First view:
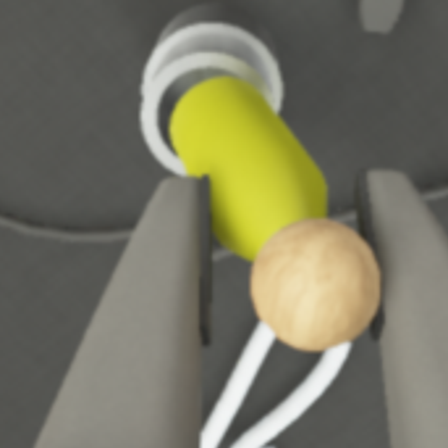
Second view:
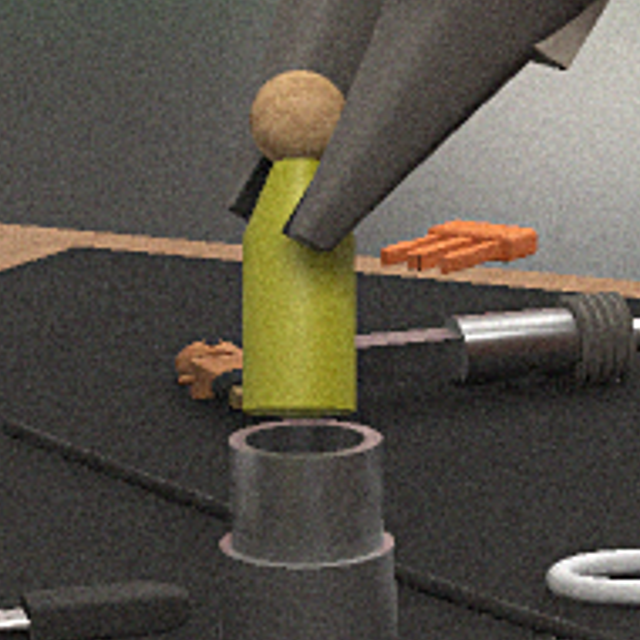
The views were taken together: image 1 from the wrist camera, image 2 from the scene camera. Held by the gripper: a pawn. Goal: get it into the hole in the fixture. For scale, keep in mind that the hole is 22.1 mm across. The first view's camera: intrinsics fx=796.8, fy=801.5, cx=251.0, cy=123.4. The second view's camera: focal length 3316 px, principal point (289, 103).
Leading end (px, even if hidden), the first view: (220, 123)
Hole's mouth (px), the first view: (209, 118)
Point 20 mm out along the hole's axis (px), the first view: (204, 152)
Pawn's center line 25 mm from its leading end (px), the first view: (256, 184)
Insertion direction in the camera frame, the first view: [-0.01, -0.32, 0.95]
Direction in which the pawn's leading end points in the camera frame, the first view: [-0.29, -0.42, 0.86]
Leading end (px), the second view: (298, 413)
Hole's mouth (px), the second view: (305, 438)
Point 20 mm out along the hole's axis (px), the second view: (303, 331)
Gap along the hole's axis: 0.004 m
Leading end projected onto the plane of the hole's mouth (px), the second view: (298, 435)
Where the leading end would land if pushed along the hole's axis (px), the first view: (220, 117)
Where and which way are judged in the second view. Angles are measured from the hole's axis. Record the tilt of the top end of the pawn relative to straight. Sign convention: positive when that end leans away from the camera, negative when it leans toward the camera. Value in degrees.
17.5°
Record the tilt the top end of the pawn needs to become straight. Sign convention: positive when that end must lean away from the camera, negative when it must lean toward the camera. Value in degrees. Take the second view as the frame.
-17.5°
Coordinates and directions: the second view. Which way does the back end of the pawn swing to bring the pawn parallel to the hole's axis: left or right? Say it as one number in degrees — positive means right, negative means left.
-1.2
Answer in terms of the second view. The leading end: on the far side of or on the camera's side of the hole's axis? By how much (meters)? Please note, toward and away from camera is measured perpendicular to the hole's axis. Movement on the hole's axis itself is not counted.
0.002 m to the far side
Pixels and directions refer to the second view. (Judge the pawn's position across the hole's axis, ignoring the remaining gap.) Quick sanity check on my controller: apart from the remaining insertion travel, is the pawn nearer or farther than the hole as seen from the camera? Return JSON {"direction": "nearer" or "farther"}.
{"direction": "farther"}
